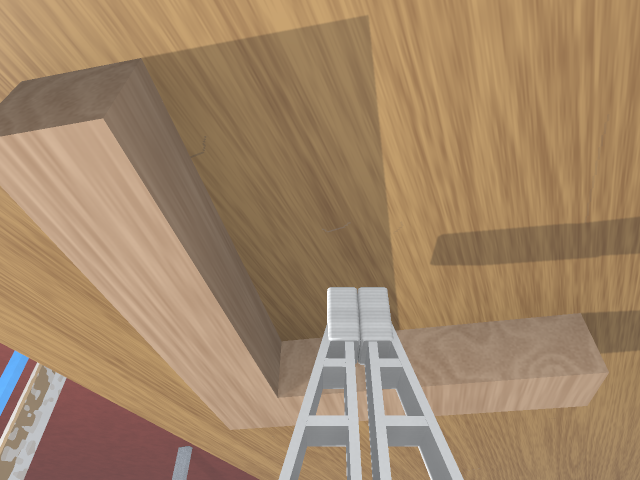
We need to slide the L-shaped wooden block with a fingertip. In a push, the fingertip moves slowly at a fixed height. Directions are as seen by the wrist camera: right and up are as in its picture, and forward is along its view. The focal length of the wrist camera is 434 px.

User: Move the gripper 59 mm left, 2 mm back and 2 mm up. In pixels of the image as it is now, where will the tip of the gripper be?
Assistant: (145, 294)

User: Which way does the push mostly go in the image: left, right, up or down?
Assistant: left

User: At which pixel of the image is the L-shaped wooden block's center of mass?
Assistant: (312, 339)

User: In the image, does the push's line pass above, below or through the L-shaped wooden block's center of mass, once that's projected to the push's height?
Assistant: Above it

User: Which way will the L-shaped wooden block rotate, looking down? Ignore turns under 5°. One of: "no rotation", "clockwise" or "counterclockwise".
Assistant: counterclockwise
